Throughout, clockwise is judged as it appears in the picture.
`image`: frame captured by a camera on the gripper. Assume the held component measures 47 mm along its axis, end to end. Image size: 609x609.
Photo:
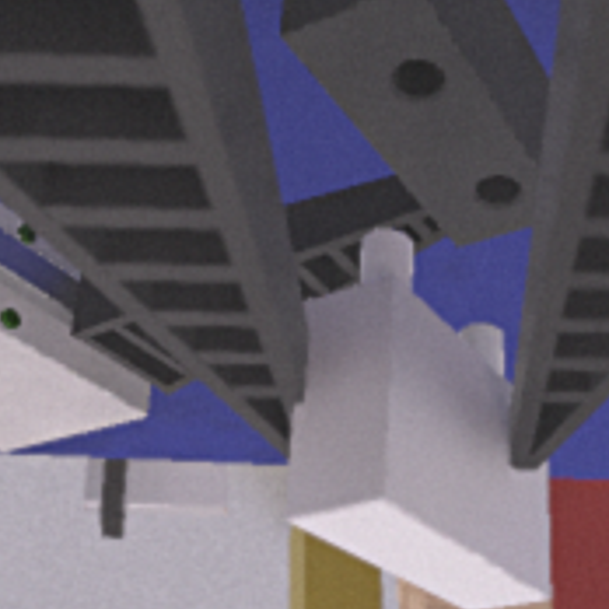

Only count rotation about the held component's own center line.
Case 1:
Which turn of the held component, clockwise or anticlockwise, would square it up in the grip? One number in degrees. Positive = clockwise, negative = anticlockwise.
30
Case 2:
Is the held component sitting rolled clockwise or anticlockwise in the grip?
Anticlockwise
